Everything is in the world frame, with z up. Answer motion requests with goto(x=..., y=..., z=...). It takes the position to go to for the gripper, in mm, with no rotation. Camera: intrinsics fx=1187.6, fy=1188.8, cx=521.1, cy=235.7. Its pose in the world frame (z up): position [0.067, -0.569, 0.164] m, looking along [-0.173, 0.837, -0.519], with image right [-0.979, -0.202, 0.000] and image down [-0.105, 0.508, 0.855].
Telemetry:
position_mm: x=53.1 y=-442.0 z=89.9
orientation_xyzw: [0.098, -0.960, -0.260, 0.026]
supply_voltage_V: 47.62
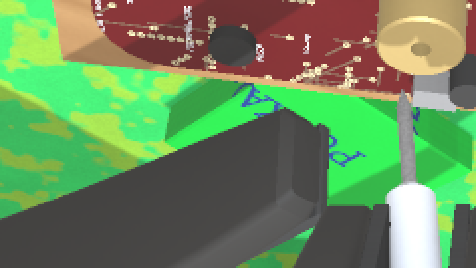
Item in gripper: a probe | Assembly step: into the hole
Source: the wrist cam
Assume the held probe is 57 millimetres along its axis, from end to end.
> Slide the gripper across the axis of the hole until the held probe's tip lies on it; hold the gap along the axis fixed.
goto(x=50.8, y=-440.9, z=89.9)
